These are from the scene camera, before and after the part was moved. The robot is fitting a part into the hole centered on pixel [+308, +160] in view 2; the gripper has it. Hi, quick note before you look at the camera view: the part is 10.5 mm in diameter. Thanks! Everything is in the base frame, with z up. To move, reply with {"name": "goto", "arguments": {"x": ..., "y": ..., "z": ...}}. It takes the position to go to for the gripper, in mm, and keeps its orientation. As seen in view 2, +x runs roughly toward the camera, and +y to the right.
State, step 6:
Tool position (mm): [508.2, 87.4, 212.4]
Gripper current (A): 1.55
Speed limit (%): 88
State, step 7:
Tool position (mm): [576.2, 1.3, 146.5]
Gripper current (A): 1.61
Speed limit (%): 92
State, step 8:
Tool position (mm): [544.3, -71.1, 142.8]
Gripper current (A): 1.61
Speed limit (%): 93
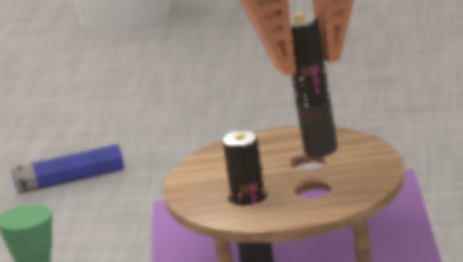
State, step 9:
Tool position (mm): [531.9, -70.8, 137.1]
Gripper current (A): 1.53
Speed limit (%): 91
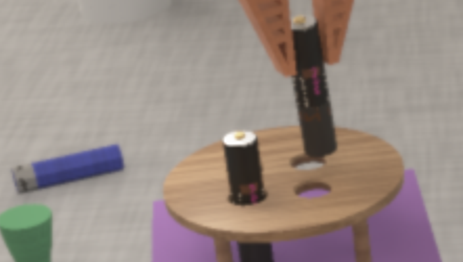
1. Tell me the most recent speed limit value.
91%

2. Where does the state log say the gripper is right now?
[531.9, -70.8, 137.1]

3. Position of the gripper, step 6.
[508.2, 87.4, 212.4]
